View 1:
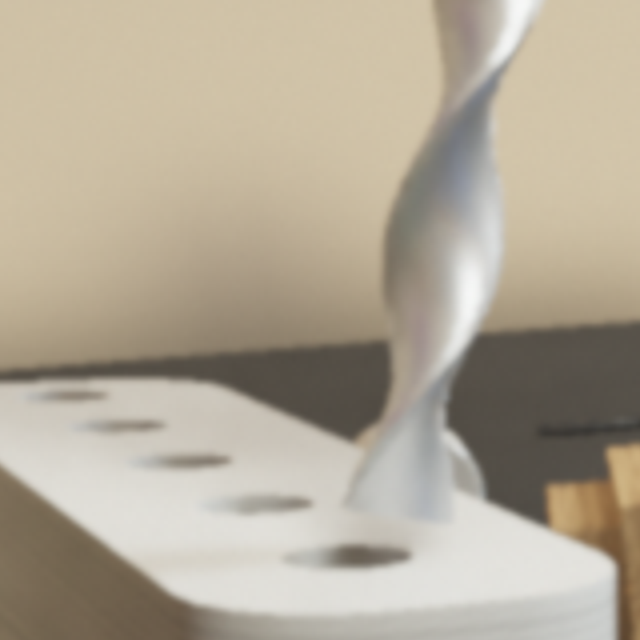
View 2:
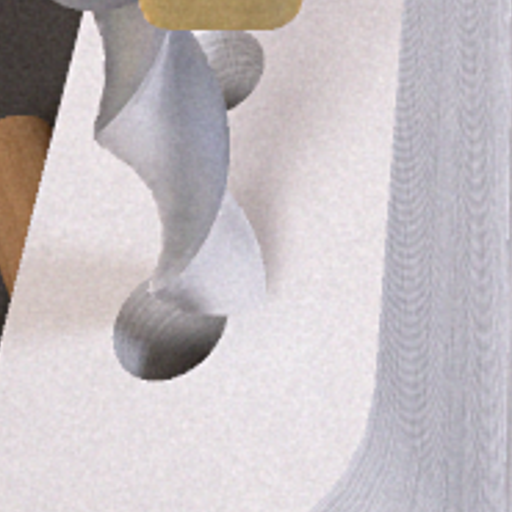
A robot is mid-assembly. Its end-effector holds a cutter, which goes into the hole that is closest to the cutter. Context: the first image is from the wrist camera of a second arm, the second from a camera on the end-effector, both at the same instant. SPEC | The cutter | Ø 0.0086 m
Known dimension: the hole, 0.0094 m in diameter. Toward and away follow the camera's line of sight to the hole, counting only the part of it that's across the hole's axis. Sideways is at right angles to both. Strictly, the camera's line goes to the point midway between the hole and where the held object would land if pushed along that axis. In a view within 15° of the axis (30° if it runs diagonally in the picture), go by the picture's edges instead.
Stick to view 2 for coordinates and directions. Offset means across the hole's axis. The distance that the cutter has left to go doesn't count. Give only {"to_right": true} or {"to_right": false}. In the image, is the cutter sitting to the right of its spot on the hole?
{"to_right": true}

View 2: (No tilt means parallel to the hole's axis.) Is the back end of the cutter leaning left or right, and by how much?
Right, 9°

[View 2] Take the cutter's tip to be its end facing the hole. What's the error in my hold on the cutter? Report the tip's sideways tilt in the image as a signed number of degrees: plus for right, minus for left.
-9°

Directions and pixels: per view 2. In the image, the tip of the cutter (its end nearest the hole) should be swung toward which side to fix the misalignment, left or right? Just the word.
right
